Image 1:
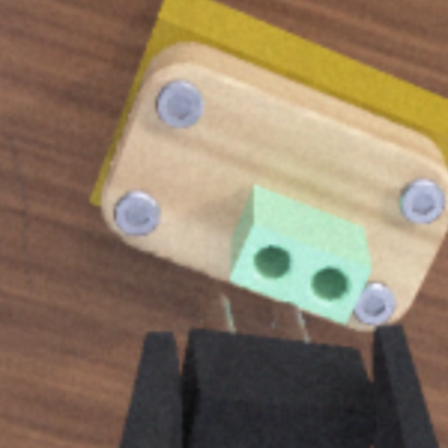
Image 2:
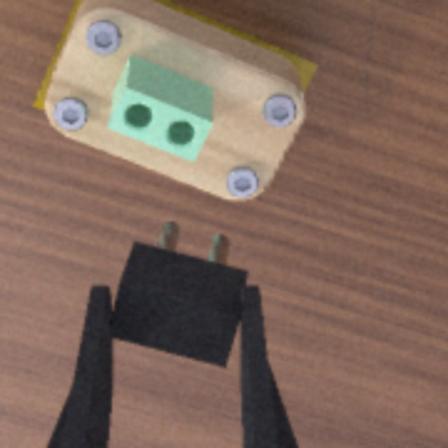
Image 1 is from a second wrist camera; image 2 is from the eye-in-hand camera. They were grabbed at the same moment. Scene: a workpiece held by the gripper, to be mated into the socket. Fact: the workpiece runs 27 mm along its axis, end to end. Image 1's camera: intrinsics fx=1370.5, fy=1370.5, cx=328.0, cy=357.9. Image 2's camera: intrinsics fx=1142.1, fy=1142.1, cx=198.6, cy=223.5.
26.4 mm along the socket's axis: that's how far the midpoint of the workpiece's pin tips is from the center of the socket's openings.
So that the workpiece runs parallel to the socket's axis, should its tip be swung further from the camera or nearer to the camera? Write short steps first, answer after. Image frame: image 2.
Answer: If it were straight, the workpiece would be seen about 30° from end-on
It's seen about 27° from end-on
Its rear end leans 30 - 27 = 3° nearer to the camera, so its tip points further from the camera
=> Nearer
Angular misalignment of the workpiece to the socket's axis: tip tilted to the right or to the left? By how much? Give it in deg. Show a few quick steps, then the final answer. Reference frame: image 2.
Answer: Tip at (195, 236)
20 mm back along its center line: (179, 299)
If it were straight, that would be at (195, 308)
The difference has a component of 16.2 px to the left
At about 7.06 px/mm, that's 16.2 / 7.06 = 2.3 mm
Its rear end leans asin(2.3 / 20) = 7° that way, so its tip points to the right
=> 7 deg right
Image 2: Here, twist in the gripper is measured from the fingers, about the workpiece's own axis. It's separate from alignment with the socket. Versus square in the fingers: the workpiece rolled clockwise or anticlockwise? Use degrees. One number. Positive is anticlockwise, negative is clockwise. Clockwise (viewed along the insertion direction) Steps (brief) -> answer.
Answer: Across its tip, its midline runs from (161, 227) to (229, 245)
Square in the fingers, that would run from (161, 234) to (230, 238)
So it's rolled about 13° clockwise
=> -13
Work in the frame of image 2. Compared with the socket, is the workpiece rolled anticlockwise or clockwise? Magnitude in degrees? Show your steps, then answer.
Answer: Across its tip, its midline runs from (161, 227) to (229, 245)
Matched to the socket, that would run from (163, 222) to (227, 251)
So it's rolled about 11° anticlockwise
=> 11 deg anticlockwise
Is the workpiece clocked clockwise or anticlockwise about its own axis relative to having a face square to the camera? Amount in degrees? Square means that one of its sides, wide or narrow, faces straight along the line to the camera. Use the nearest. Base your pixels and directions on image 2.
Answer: 1 deg clockwise
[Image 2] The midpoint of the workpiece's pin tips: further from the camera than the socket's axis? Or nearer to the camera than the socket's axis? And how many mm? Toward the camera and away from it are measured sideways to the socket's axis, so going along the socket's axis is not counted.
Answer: 6.7 mm further
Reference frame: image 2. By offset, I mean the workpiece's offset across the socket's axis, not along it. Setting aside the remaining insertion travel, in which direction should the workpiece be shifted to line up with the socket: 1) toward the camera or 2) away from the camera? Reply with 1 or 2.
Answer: 1
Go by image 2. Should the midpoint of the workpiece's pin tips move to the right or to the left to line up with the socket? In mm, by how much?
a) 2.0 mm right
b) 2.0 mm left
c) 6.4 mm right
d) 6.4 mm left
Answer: d
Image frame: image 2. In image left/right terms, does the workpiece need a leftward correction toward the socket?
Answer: Yes
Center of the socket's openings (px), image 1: (300, 274)
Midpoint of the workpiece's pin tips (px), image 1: (250, 309)
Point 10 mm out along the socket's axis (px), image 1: (303, 305)
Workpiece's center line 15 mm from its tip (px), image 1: (266, 378)
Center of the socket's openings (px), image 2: (160, 125)
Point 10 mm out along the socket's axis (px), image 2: (158, 150)
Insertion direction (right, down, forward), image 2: [0.00, -0.50, 0.87]
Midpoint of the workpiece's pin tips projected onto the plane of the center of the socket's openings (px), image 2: (195, 161)
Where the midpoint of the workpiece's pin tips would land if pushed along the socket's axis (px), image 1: (251, 225)
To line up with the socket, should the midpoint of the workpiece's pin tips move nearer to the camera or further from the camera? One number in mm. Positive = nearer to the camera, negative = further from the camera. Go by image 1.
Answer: -6.9
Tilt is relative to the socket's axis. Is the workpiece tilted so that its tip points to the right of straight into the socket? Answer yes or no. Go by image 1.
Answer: no
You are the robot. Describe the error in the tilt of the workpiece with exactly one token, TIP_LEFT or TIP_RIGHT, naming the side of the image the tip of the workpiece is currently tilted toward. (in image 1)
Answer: TIP_LEFT
